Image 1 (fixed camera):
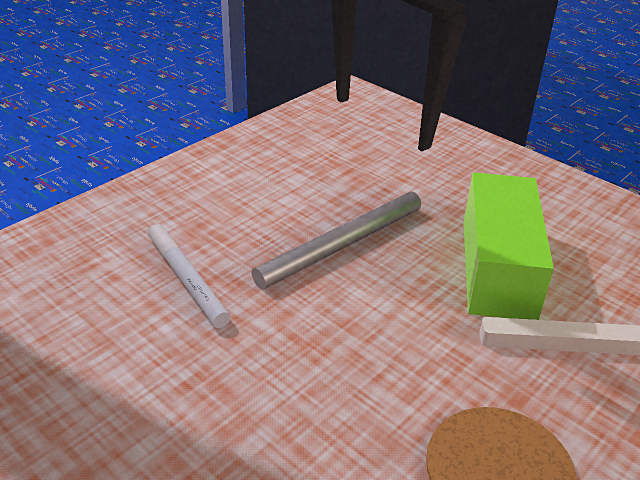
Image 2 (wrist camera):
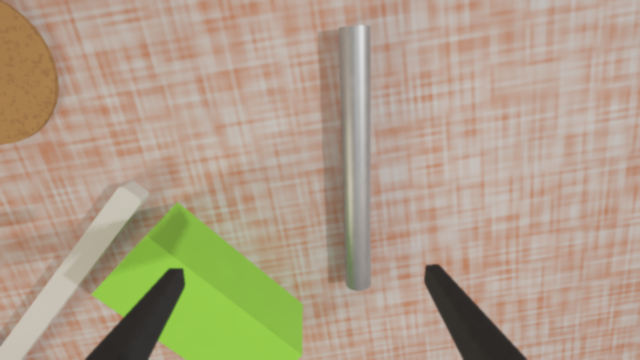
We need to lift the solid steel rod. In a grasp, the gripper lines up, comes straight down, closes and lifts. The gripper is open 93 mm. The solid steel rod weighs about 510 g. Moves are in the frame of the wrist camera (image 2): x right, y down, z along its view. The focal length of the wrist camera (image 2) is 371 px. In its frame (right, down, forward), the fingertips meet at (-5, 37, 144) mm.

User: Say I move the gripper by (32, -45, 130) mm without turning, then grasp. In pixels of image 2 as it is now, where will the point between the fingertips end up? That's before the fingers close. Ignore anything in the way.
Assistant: (356, 169)

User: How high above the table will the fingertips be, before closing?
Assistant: 10 mm

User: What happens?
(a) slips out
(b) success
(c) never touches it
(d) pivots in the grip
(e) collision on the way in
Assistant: b
